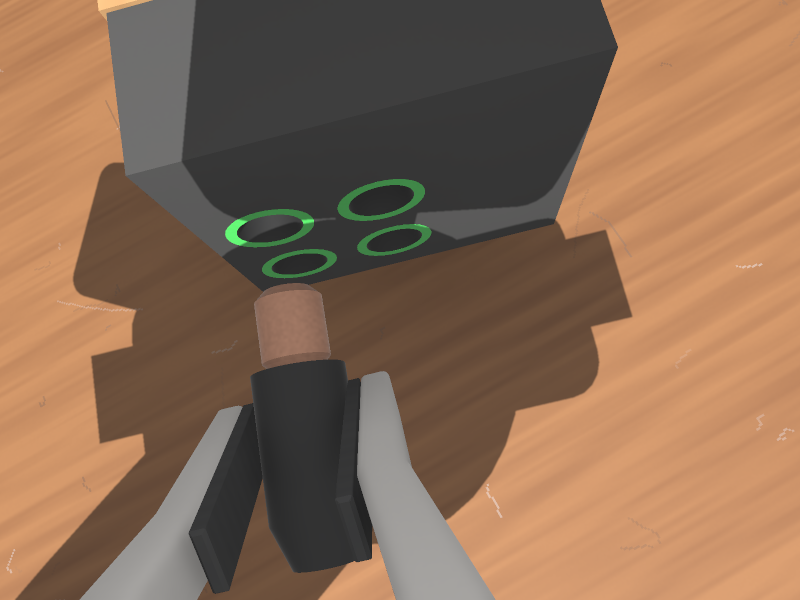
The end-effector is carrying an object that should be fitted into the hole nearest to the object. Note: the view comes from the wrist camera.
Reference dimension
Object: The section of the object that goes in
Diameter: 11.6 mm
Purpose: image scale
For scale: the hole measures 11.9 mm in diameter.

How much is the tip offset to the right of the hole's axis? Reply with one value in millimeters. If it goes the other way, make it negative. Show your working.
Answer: Tip at (286, 290), hole at (270, 229)
Gap along the axis ≈ 12.5 mm
Pushed straight in, it lands at (274, 224)
Its miss has a component of 5.1 px right
Scale that way ≈ 5.67 px/mm
Offset = 5.1 / 5.67 = 0.9 mm
Answer: 0.9
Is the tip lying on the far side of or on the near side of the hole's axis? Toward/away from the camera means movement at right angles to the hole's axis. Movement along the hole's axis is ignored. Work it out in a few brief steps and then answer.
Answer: Tip at (286, 290), hole at (270, 229)
Gap along the axis ≈ 12.5 mm
Pushed straight in, it lands at (274, 224)
Its miss has a component of 3.7 px to the near side
Scale that way ≈ 2.28 px/mm
Offset = 3.7 / 2.28 = 1.6 mm
Answer: near side
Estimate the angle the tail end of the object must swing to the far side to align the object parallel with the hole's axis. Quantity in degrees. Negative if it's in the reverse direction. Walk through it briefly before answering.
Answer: If it were straight, the object would be seen about 72° from end-on
It's seen about 74° from end-on
Its tail end leans 74 - 72 = 2° to the far side, so its tip points to the near side
Answer: -2
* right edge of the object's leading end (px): (310, 287)
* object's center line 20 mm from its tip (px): (303, 405)
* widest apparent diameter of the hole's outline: 67 px
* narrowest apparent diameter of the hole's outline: 27 px
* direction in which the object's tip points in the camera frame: [-0.17, -0.96, 0.23]
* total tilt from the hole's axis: 3°
